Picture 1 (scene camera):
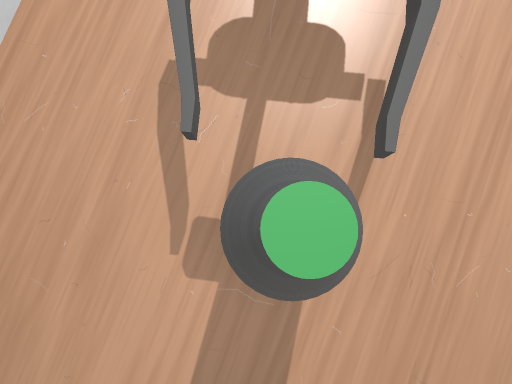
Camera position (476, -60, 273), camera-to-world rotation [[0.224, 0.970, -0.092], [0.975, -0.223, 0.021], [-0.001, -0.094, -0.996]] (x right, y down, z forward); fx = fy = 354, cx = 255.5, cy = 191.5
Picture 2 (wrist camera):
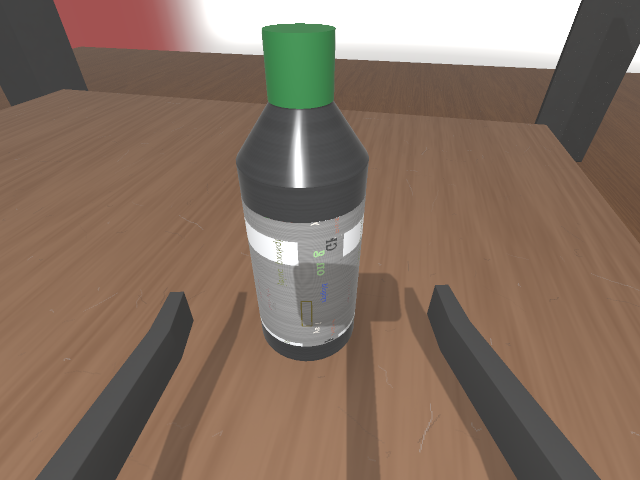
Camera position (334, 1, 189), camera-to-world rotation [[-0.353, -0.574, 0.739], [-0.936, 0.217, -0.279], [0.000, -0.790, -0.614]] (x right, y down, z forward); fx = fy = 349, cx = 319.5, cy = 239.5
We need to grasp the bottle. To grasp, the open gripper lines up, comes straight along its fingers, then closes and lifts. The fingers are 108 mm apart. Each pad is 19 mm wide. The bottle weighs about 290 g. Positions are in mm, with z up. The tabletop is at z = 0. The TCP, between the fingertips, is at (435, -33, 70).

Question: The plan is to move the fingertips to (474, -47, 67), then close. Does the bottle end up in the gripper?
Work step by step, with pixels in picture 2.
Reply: Open fingertips: (211, 251) and (408, 247)
Their height above the table: 67 mm
Way in: clear.
The fingers overlap it by 25 mm from their tips.
Width at the pads: 59 mm
Once gripped, the pads press on it about 10° from head-on.
Weight: about 290 g
Center of mass: (305, 238)
The pads can hold that.
Answer: Yes

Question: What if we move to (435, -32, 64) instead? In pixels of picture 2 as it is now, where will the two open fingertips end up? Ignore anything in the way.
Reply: (190, 317) and (426, 310)

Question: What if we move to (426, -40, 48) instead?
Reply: (216, 348) and (445, 341)

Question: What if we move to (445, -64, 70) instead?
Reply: (254, 274) and (472, 269)

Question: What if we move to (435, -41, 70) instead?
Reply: (208, 301) and (446, 295)

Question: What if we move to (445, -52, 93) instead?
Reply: (221, 242) and (463, 237)

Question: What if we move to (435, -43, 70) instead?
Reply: (211, 300) and (448, 294)

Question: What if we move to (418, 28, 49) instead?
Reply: (44, 416) and (317, 406)

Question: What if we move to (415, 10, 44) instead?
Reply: (99, 411) and (359, 401)
